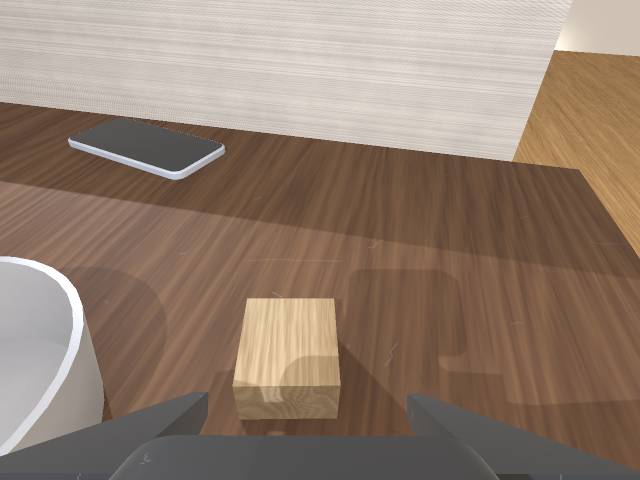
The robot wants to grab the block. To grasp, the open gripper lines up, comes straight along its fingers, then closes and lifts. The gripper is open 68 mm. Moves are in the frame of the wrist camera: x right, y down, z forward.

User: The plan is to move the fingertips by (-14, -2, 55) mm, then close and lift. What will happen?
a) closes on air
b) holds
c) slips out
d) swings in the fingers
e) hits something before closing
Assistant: b

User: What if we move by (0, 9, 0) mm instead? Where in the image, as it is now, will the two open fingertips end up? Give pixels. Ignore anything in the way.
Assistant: (208, 431) and (407, 432)

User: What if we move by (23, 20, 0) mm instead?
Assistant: (275, 462) and (473, 463)
